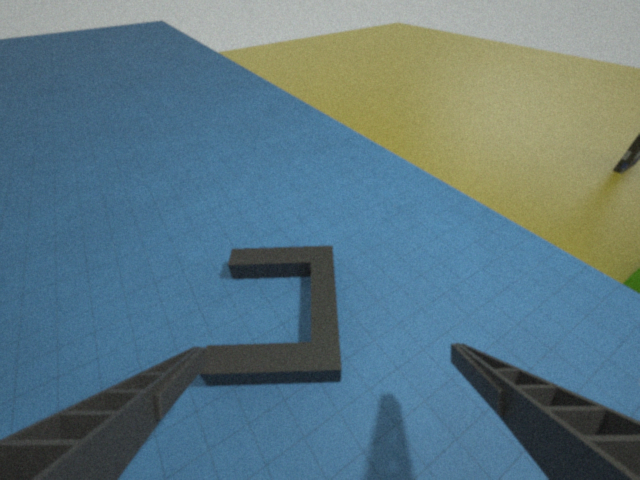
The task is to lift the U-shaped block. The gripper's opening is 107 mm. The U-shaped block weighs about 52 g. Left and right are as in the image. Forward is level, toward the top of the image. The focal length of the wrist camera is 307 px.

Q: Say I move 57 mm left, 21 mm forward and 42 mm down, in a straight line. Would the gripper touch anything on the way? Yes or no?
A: Yes

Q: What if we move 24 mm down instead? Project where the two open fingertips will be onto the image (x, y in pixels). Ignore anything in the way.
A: [219, 378] and [436, 375]

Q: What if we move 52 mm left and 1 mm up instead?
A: [88, 355] and [331, 352]

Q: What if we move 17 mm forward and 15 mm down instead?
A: [223, 337] and [432, 335]

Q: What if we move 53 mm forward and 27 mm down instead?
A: [240, 294] and [412, 292]
